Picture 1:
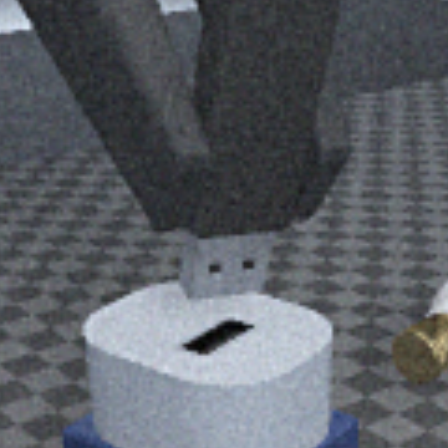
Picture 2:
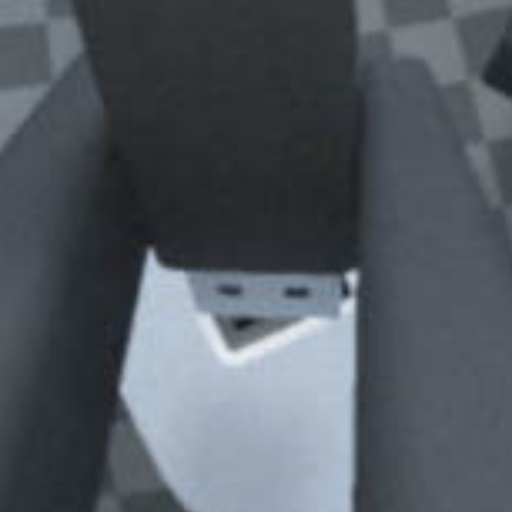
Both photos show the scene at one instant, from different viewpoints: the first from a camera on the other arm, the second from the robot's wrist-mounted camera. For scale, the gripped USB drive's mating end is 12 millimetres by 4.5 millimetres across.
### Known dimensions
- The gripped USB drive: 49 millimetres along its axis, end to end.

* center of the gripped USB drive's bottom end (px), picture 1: (220, 288)
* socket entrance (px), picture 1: (218, 336)
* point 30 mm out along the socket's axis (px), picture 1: (211, 136)
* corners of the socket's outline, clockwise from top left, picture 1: (178, 347), (229, 318), (256, 326), (205, 356)
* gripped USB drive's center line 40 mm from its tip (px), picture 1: (269, 22)
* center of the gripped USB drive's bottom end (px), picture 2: (270, 294)
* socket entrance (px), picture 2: (280, 301)
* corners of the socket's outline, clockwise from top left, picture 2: (205, 305), (329, 247), (355, 295), (230, 355)
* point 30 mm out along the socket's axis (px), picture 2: (277, 250)
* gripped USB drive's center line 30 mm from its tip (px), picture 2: (236, 104)
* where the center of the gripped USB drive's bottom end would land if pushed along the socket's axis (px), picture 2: (271, 304)
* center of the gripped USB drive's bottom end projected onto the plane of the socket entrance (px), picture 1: (221, 334)
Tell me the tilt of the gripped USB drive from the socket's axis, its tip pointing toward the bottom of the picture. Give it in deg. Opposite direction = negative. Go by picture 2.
17
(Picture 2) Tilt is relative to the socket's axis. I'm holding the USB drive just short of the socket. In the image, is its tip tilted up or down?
Down
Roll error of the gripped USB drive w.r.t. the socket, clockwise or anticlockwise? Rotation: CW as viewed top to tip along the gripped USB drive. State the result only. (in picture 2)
clockwise
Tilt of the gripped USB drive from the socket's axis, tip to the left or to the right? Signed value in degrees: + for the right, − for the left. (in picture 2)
4
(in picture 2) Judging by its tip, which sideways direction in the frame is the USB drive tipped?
Right
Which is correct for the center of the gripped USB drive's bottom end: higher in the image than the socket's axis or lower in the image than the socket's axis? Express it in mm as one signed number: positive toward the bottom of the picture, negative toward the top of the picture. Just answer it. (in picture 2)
0.4
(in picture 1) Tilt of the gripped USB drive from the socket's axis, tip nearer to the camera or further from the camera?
further
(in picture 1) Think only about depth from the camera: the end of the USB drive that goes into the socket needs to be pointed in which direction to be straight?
Toward the camera
